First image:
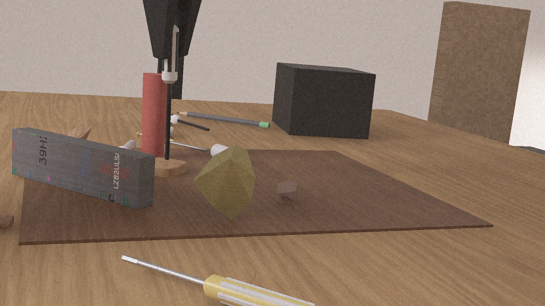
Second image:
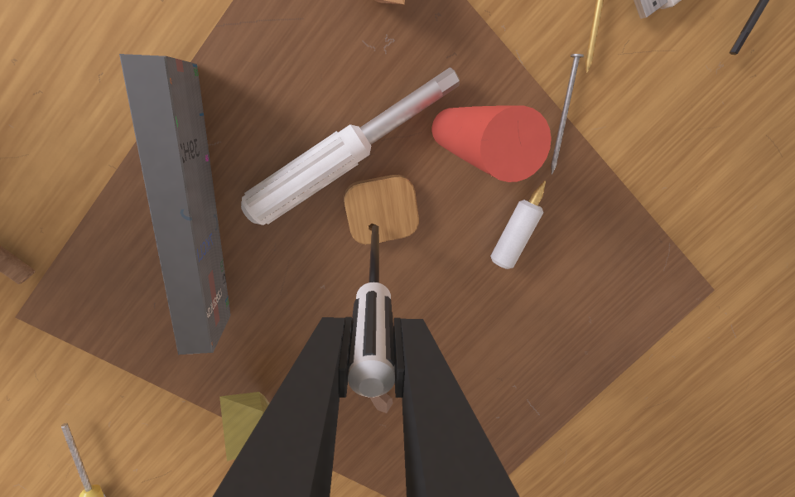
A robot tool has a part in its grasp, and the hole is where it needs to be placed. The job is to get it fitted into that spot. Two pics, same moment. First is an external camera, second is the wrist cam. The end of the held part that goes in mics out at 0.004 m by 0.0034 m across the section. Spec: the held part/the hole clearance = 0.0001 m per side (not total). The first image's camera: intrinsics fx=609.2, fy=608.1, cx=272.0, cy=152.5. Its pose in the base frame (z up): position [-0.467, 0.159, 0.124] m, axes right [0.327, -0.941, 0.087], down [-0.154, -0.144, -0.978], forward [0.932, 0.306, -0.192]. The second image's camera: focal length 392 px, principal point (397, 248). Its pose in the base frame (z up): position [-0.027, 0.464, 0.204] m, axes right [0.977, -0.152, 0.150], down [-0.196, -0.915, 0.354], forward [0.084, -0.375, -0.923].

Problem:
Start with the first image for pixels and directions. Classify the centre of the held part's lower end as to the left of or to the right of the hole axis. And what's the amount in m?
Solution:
left, 0.0001 m

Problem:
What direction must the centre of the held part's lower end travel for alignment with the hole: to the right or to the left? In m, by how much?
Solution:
right, 0.0001 m

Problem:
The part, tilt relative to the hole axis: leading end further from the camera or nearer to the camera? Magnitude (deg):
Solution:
further, 7°

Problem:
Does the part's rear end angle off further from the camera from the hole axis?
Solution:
no

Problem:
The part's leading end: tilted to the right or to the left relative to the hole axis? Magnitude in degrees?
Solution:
right, 1°

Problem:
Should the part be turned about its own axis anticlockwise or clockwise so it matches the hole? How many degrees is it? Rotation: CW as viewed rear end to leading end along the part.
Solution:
Can't tell exactly from this view: probably between 10° clockwise and 23° anticlockwise. A closer look or another angle would help.

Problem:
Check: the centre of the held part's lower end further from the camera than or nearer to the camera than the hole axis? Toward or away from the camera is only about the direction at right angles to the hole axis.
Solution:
further
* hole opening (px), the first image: (166, 165)
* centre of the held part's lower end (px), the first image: (167, 159)
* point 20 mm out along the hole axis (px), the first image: (168, 141)
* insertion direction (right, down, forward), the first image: [-0.09, 0.98, 0.19]
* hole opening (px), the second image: (372, 227)
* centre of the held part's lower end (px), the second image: (375, 227)
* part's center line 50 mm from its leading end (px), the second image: (374, 272)
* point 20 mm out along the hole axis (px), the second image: (376, 240)
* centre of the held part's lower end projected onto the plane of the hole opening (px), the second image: (374, 225)
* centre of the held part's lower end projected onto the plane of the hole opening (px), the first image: (166, 164)

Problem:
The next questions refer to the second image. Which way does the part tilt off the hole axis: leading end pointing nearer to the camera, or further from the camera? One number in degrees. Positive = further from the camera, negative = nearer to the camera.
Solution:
-1

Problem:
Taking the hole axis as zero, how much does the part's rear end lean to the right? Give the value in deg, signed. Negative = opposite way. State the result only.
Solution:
-7

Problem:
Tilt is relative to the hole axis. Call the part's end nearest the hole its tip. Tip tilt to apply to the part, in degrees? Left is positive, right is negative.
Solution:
+7°
